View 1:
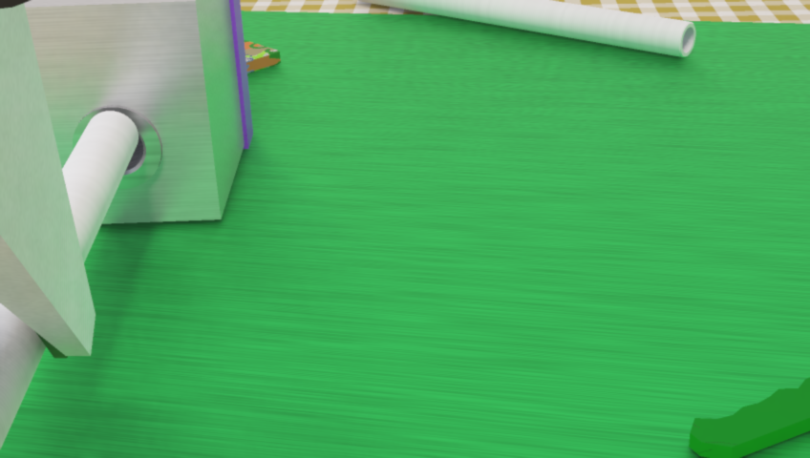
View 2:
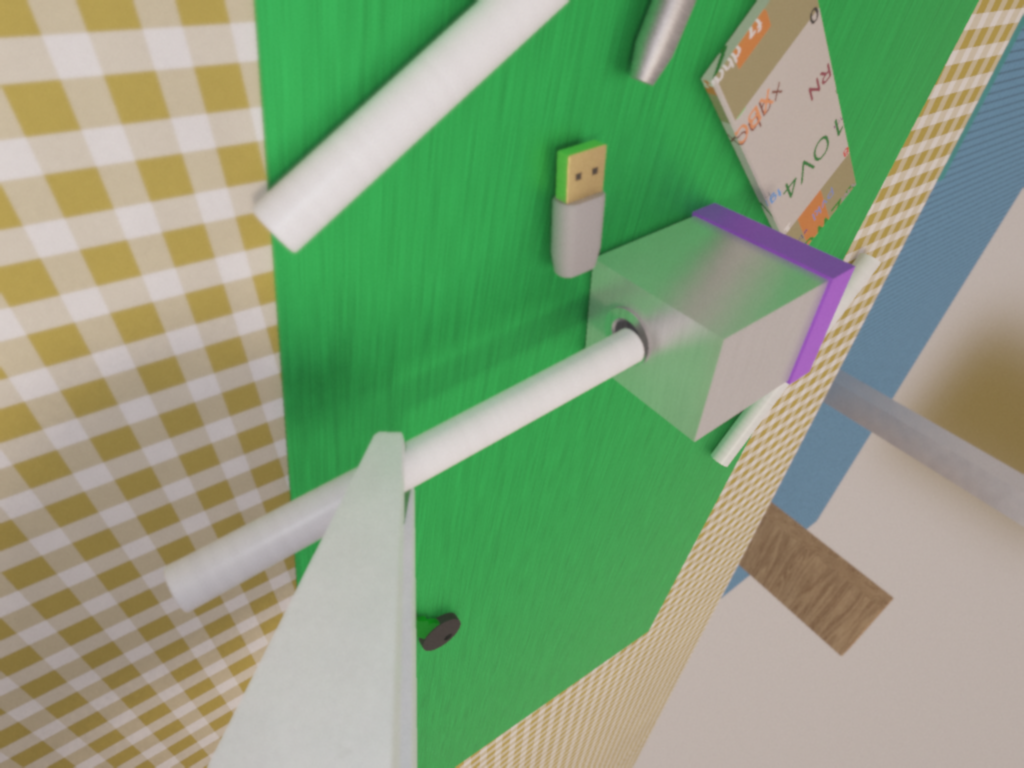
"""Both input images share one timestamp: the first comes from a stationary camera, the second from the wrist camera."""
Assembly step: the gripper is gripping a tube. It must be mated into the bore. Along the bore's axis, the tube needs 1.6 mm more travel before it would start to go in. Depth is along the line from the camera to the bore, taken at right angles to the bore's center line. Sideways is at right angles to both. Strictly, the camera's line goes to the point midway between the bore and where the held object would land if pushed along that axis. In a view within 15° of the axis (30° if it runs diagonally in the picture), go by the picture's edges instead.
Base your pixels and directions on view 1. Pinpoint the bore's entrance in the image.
(116,148)
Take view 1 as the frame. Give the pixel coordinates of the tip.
(112,135)
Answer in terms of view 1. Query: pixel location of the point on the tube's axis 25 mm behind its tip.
(87,184)
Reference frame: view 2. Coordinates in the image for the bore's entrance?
(625,337)
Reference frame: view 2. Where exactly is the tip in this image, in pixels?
(630,345)
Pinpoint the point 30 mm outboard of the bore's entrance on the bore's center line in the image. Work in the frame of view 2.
(545,378)
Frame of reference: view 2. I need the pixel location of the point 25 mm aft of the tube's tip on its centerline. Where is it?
(563,381)
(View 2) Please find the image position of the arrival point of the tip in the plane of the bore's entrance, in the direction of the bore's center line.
(634,343)
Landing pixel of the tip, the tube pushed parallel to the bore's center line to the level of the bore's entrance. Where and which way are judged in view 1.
(114,132)
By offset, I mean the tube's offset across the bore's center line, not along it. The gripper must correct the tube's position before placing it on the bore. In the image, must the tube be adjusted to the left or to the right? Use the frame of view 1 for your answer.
To the right
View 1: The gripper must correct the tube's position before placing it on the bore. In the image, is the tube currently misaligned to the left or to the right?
To the left
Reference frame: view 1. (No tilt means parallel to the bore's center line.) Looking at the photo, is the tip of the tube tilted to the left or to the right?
To the left.
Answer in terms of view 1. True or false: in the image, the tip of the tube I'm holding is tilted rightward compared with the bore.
False
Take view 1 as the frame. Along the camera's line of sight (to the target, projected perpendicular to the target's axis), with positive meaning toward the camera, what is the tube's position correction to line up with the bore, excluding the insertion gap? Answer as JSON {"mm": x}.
{"mm": -3.0}
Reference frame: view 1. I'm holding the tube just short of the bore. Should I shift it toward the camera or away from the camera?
I should shift it away from the camera.
